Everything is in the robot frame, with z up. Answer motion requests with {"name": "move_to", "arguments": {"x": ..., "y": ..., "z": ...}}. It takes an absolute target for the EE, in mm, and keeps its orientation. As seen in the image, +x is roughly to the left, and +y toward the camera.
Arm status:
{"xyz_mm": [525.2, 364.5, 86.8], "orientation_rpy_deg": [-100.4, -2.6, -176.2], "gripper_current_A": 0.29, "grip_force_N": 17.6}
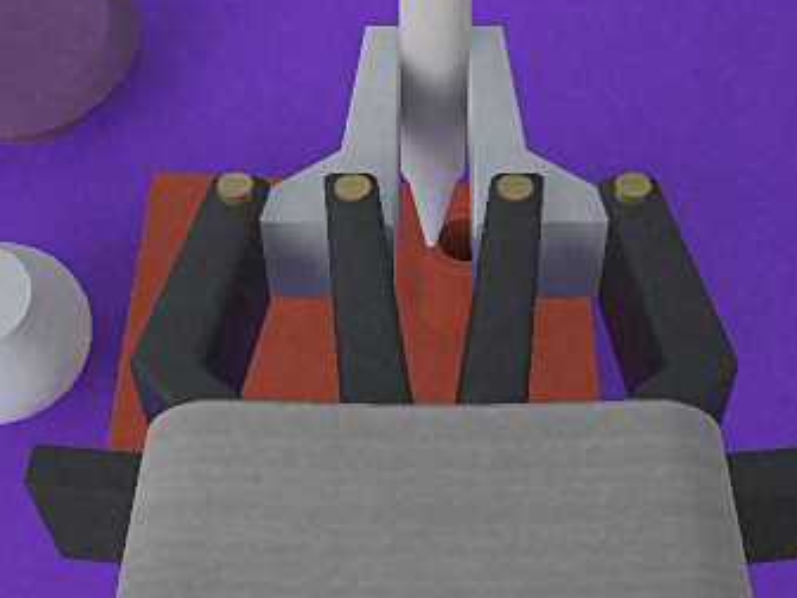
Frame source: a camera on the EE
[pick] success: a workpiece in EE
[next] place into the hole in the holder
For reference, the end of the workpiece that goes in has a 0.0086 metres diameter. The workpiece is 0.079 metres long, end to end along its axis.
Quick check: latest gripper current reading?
0.29 A
